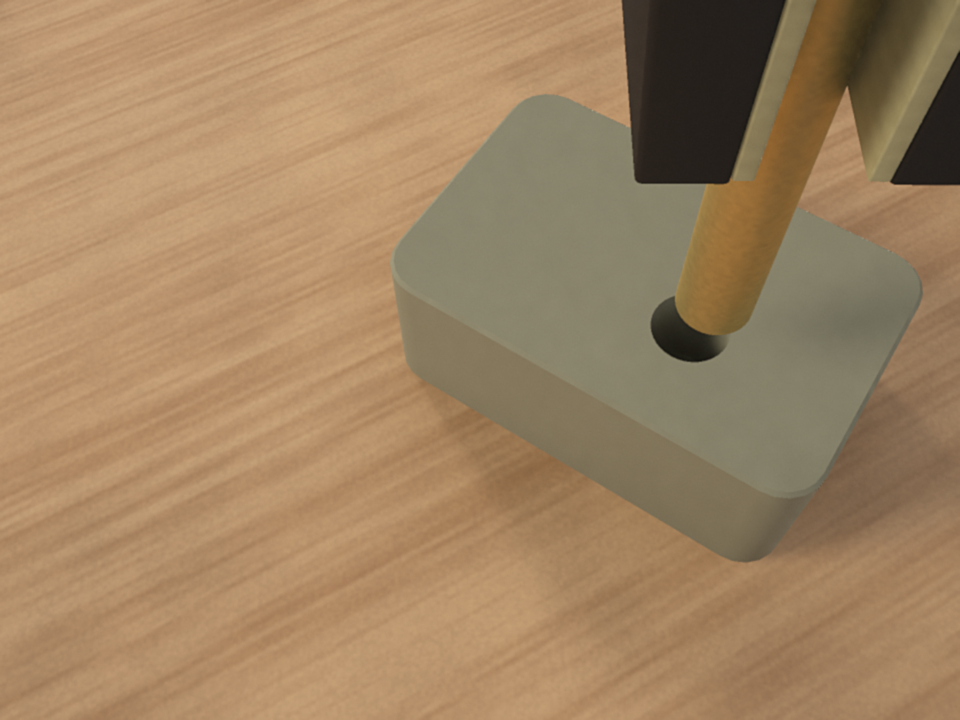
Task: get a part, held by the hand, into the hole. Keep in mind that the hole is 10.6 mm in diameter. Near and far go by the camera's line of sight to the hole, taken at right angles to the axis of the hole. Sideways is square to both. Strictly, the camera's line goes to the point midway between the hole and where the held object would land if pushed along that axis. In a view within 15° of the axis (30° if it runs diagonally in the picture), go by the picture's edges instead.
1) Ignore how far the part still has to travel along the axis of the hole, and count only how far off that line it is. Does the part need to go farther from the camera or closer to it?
Farther from the camera, by 2.7 mm.

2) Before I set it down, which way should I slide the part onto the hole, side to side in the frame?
Left
